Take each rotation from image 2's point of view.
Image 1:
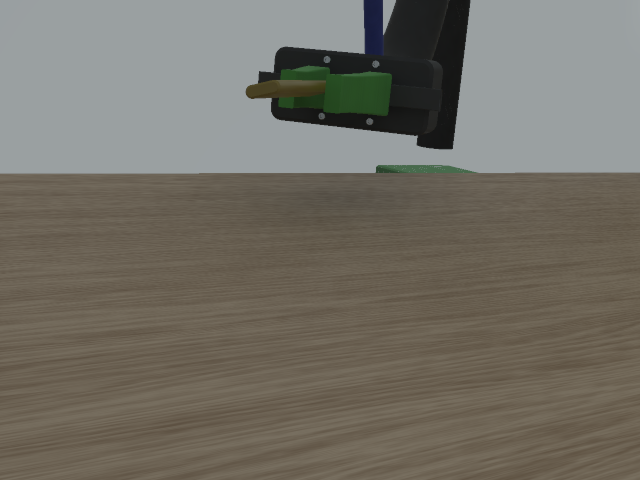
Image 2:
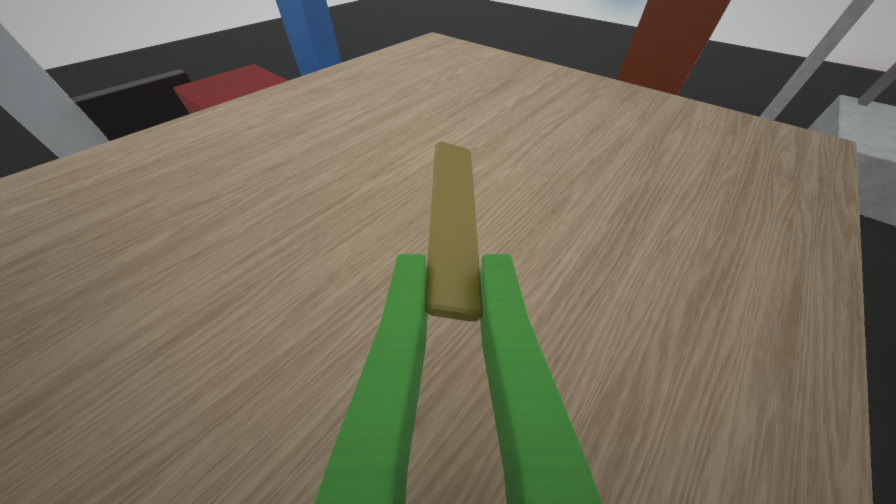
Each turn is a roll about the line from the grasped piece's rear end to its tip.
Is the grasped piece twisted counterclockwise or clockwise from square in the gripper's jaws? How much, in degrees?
17 degrees clockwise
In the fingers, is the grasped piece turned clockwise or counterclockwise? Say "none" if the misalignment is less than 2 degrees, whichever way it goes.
Clockwise
